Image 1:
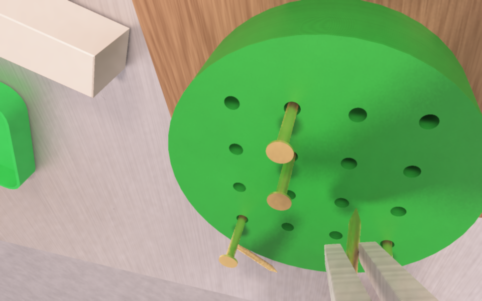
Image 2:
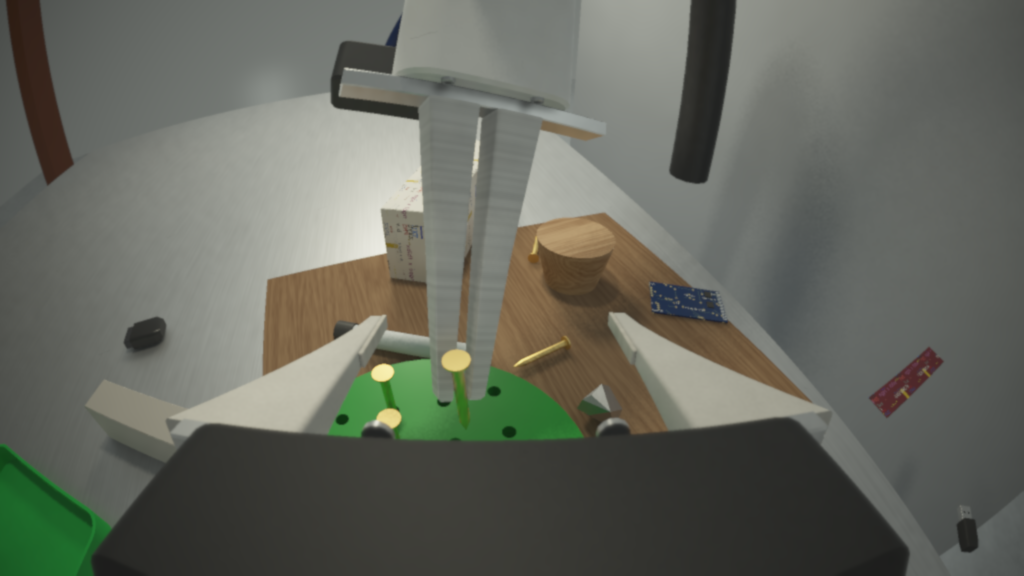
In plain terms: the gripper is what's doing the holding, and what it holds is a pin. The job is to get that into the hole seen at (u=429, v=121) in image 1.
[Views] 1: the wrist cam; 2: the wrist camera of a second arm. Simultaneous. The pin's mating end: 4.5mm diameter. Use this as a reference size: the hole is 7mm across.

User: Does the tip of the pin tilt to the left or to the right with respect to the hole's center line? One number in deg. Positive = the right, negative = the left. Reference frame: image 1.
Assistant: 2
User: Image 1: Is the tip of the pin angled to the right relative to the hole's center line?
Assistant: yes
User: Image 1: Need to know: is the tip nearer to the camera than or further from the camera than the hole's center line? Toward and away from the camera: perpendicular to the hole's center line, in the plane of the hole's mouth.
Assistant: further
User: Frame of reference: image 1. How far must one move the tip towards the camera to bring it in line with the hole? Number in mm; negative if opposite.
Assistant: 26.4
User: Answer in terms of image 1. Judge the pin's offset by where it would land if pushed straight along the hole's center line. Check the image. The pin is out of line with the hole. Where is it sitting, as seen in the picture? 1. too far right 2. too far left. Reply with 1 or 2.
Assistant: 2
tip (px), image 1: (356, 208)
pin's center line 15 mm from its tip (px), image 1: (353, 238)
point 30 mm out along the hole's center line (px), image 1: (440, 176)
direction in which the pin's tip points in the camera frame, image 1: [0.30, -0.64, 0.71]
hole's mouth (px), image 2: (494, 391)
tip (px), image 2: (466, 429)
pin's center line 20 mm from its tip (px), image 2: (461, 400)
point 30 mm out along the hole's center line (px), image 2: (494, 349)
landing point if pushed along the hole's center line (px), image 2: (468, 453)
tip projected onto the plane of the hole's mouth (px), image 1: (357, 175)
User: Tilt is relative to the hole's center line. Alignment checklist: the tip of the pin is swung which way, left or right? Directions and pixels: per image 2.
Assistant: right
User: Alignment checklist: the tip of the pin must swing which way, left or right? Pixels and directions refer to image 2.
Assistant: left
